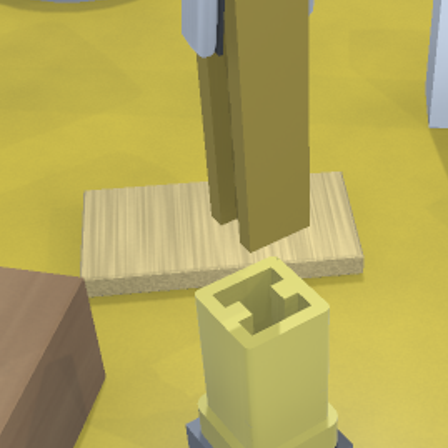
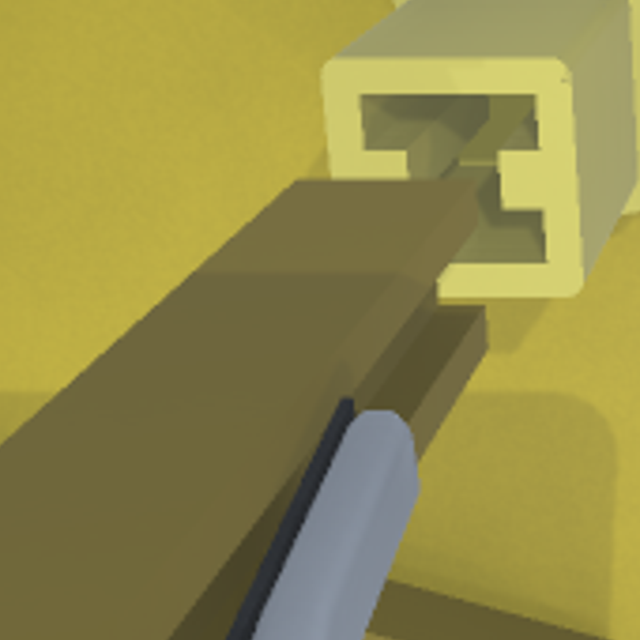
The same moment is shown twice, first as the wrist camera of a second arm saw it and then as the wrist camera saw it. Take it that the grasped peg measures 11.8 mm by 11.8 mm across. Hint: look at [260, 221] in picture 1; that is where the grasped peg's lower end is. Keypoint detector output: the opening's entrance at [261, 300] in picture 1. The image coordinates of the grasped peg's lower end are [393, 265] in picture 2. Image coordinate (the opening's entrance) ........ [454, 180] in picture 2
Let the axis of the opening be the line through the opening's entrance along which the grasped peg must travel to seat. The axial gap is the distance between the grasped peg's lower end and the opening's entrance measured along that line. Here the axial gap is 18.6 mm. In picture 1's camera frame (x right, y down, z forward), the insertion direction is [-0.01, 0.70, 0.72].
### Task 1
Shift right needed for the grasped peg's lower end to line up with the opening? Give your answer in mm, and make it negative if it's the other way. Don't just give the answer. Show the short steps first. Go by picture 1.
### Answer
Leading end at [260, 221], opening at [261, 300]
Gap along the axis ≈ 18.6 mm
Pushed straight in, it lands at [264, 302]
Its miss has a component of 2.4 px right
Scale that way ≈ 5.55 px/mm
Offset = 2.4 / 5.55 = 0.4 mm
Answer: -0.4
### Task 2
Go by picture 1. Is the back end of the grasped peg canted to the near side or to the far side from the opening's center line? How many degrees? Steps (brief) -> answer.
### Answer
If it were straight, the grasped peg would be seen about 52° from end-on
It's seen about 52° from end-on
Its back end leans 52 - 52 = 0°
Answer: 0°
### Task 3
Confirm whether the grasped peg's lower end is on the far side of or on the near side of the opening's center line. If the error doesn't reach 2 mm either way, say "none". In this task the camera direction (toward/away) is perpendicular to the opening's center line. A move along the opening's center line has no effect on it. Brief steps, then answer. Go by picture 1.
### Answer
Picture 1: leading end at [260, 221], opening at [261, 300]
Picture 2: leading end at [393, 265], opening at [454, 180]
Let g be the gap along the axis, d the offset away from picture 1's camera, and s the offset to the right in picture 1
s ≈ 0.4 mm
In picture 1 it looks 13.1 mm out along the axis: 0.73 g + 0.68 d = 13.1
In picture 2 it looks 6.9 mm out along the axis: 0.34 g - 0.93 d - 0.16 s = 6.9
Solving: g = 18.6 mm, d = -0.7 mm
Answer: none
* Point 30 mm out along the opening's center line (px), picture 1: [254, 161]
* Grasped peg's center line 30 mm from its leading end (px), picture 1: [252, 57]
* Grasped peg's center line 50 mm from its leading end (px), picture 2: [122, 592]
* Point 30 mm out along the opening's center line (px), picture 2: [348, 305]
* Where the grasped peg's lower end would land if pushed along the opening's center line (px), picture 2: [454, 191]
